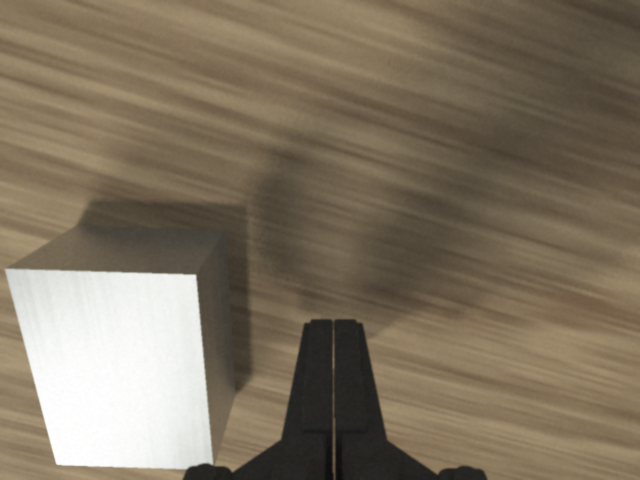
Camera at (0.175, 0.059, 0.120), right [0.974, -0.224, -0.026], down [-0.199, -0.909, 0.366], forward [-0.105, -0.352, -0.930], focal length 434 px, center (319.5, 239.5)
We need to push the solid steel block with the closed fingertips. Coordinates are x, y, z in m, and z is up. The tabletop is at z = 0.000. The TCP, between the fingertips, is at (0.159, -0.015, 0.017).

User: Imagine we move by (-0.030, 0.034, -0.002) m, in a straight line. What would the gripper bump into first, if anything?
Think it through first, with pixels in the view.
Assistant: Path of the gripper's tip: (333, 355) to (196, 267)
Height above the table: 0.017 m to 0.016 m
After 0.029 m, a finger hits the solid steel block at (196, 290).
Answer: The solid steel block
